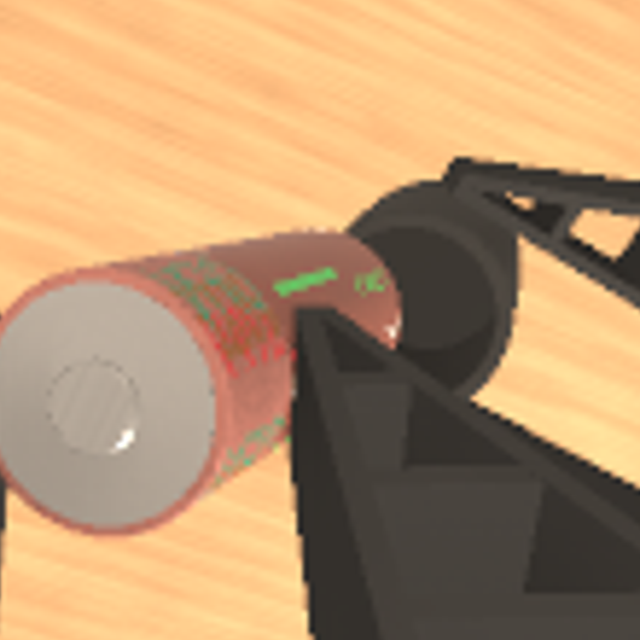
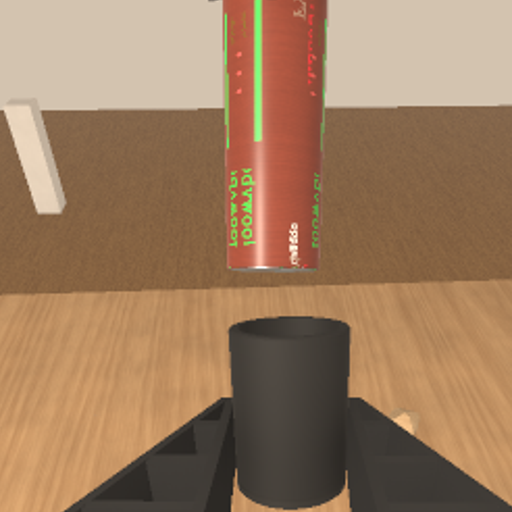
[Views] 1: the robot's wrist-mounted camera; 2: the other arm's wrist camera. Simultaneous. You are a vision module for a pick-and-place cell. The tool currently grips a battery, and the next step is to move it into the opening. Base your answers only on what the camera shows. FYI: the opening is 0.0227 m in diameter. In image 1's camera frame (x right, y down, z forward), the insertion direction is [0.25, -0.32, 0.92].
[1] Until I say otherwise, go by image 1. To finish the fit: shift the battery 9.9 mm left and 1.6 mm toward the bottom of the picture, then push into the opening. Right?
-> No. That move goes the wrong way. Tilt the battery's back end 5 degrees right and 5 degrees toward the bottom of the picture, pivoting on its tip. Shift the battery 9.9 mm right and 1.6 mm toward the bottom of the picture. Then slide it straight in.
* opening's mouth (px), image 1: (405, 317)
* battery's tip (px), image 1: (315, 316)
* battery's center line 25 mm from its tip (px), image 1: (258, 339)
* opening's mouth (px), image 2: (289, 326)
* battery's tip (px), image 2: (273, 270)
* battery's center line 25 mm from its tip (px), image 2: (274, 146)
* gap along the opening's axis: 10.9 mm
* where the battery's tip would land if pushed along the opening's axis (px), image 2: (274, 319)
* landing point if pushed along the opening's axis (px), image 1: (328, 300)

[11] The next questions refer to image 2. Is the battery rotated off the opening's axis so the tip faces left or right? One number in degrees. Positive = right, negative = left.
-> -2

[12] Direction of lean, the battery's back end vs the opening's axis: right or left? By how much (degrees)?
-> 2 degrees right
